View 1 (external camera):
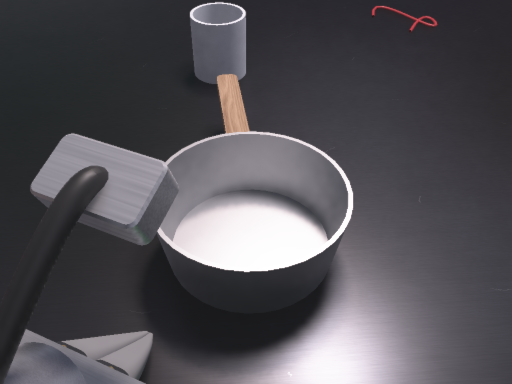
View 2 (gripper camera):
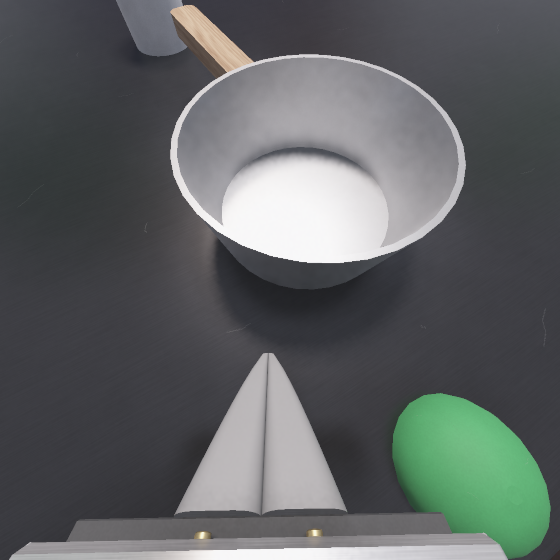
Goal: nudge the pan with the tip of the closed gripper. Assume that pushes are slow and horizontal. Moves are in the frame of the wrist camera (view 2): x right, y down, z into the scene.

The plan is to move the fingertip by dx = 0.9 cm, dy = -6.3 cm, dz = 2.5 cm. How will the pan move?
It slides along with almost no turn.
